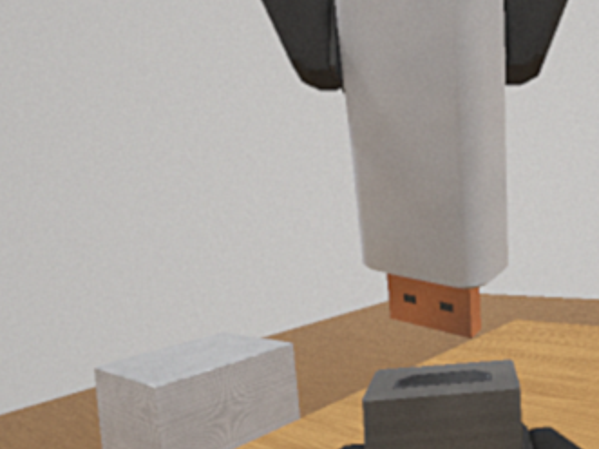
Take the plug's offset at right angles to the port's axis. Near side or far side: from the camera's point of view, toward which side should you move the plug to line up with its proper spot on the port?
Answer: Far side

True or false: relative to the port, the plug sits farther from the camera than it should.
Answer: False

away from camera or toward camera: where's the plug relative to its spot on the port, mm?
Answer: toward camera, 6.8 mm

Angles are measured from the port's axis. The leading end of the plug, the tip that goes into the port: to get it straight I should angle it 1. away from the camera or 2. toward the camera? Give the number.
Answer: 2

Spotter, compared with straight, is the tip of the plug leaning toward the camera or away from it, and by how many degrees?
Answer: Away from the camera, 16°

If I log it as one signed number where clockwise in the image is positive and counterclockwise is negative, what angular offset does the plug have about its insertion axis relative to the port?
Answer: 31°

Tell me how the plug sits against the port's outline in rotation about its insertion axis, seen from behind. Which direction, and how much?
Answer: Clockwise, 31 degrees
